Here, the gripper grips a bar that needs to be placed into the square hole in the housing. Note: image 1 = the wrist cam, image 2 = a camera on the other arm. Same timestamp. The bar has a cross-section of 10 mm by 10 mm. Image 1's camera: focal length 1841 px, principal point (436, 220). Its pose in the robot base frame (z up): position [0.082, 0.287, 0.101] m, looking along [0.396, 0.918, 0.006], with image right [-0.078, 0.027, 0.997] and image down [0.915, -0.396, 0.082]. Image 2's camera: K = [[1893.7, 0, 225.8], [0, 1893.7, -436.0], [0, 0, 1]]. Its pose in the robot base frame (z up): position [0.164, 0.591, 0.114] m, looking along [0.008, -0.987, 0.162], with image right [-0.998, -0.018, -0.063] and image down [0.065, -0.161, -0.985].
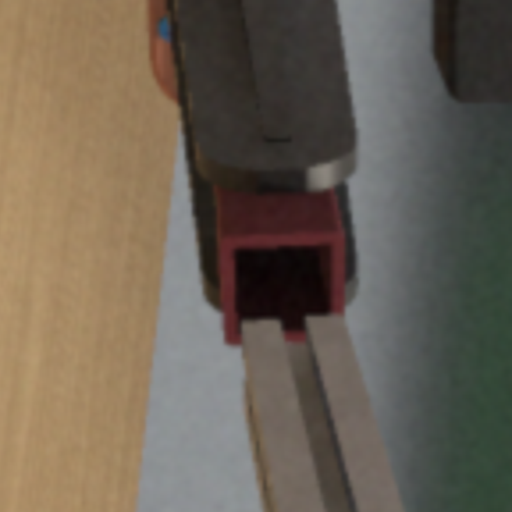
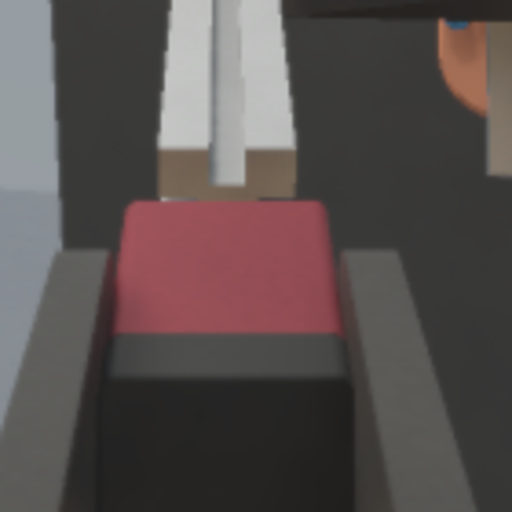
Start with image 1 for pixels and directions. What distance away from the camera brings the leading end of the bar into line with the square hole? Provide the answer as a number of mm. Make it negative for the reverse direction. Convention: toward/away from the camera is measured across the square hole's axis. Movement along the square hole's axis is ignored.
0.0
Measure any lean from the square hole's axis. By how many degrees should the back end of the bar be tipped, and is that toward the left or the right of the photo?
3°, toward the left.
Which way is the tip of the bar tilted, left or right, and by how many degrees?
Left, 3 degrees
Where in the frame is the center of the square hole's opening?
(283, 289)
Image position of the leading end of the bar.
(293, 363)
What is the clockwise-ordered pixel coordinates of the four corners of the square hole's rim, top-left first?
(233, 248), (331, 243), (332, 330), (236, 335)
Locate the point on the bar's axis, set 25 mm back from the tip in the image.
(327, 502)
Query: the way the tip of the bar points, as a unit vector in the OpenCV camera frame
[-0.19, -0.41, 0.89]
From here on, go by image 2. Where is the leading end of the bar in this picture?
(226, 214)
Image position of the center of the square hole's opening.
(226, 301)
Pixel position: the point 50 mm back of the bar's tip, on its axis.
(225, 16)
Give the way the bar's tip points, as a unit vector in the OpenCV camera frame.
[0.00, 0.05, -1.00]
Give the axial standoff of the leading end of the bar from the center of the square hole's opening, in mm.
16.3 mm
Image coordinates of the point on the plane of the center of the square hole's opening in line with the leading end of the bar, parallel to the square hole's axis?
(226, 301)
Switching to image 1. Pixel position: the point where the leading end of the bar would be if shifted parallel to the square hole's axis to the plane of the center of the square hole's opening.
(283, 289)
